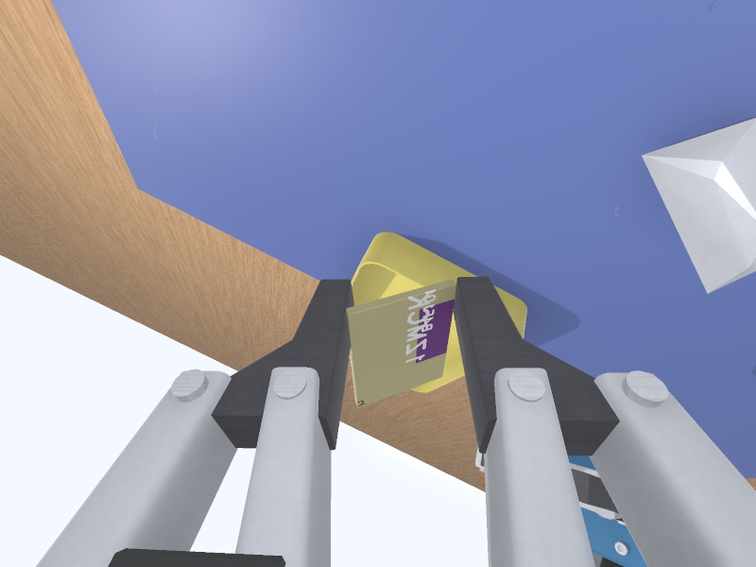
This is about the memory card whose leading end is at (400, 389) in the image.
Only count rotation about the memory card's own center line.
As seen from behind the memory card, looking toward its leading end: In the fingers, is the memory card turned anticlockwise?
Yes

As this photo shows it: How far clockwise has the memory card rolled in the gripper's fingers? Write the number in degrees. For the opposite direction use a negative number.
-25

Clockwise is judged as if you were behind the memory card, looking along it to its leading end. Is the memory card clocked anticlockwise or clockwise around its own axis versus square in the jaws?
Anticlockwise
